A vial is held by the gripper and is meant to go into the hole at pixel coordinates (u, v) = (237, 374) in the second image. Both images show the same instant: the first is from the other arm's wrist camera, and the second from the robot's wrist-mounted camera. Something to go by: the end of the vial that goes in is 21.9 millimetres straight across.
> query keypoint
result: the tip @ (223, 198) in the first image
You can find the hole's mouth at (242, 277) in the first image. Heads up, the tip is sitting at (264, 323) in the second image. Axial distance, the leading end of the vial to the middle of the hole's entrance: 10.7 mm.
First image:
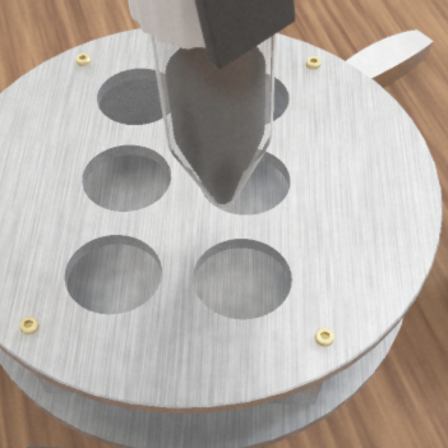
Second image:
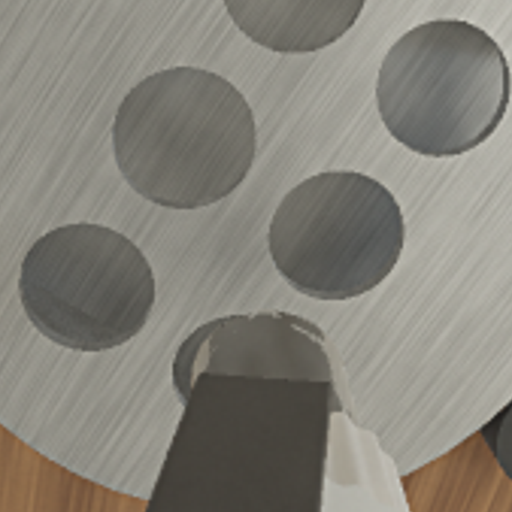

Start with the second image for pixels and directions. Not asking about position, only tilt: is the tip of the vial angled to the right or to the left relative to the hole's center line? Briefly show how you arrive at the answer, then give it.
Tip at (264, 323)
10 mm back along its center line: (266, 351)
If it were straight, that would be at (270, 352)
The difference has a component of 4.4 px to the left
At about 6.59 px/mm, that's 4.4 / 6.59 = 0.7 mm
Its rear end leans asin(0.7 / 10) = 4° that way, so its tip points to the right
Final answer: Right

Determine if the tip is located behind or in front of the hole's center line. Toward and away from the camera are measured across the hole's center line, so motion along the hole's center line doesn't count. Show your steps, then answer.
The second image: tip at (264, 323), hole at (237, 374)
The first image: tip at (223, 198), hole at (242, 277)
Let g be the gap along the axis, d the offset away from the second image's camera, and s the offset to the right in the second image
s ≈ 6.1 mm
In the second image it looks -7.5 mm out along the axis: 0.48 g + 0.87 d - 0.03 s = -7.5
In the first image it looks 17.8 mm out along the axis: 0.59 g - 0.56 d + 0.58 s = 17.8
Solving: g = 10.6 mm, d = -14.3 mm
Final answer: In front

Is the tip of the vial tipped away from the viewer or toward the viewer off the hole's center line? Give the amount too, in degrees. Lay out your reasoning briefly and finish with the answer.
Tip at (264, 323)
10 mm back along its center line: (266, 351)
If it were straight, that would be at (270, 352)
The difference has a component of 1.5 px toward the viewer
At about 5.83 px/mm, that's 1.5 / 5.83 = 0.3 mm
Its rear end leans asin(0.3 / 10) = 2° that way, so its tip points away from the viewer
Final answer: Away, 2 deg
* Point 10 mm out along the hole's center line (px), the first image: (244, 250)
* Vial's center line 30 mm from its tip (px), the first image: (216, 91)
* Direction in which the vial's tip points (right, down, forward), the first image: [0.10, 0.43, 0.90]
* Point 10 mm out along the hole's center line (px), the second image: (242, 403)
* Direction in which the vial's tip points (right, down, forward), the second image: [-0.18, -0.25, 0.95]
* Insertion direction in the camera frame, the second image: [-0.25, -0.27, 0.93]
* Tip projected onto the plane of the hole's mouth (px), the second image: (257, 297)
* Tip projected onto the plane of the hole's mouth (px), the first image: (222, 229)

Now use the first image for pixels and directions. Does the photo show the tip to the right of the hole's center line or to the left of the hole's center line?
Left

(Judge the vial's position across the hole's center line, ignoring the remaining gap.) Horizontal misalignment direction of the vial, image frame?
left
